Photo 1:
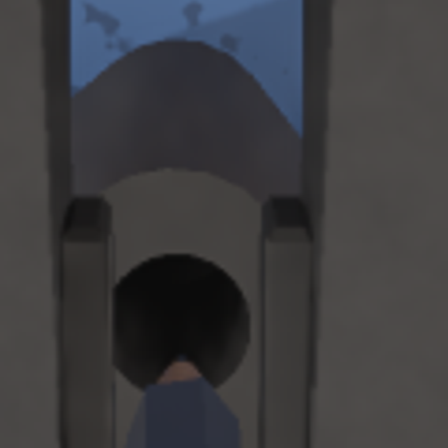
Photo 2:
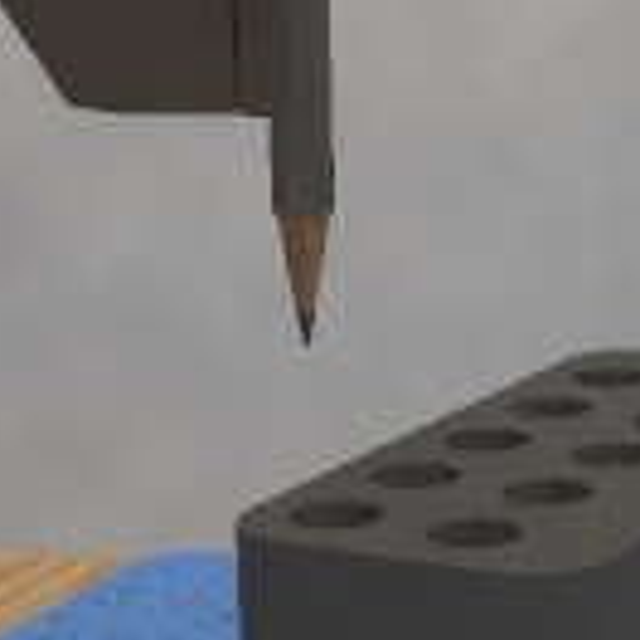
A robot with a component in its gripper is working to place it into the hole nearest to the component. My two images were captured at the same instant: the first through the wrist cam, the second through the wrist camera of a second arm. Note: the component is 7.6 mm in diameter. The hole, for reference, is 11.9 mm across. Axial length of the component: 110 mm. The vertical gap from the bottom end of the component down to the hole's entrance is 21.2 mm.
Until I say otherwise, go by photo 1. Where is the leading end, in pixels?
[181, 361]

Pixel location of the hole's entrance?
[176, 327]

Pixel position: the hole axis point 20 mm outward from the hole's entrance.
[176, 397]

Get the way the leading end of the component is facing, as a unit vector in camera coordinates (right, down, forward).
[-0.01, -0.44, 0.90]

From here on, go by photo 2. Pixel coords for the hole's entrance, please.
[337, 514]

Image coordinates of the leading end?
[306, 346]

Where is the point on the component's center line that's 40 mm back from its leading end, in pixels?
[297, 15]

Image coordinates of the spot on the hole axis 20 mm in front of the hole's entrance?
[331, 354]

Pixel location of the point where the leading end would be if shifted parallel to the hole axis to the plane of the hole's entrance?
[312, 517]

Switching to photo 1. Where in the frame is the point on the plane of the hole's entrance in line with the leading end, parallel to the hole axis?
[181, 290]

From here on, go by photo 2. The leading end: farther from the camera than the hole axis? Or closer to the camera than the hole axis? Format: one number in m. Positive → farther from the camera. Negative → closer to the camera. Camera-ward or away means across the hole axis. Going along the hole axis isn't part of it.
-0.001

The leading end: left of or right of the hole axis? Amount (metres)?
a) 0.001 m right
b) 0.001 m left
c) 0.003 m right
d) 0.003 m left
d

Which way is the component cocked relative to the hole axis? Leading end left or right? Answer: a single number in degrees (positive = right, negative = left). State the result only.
0

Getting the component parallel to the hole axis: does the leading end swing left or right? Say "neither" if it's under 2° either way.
neither
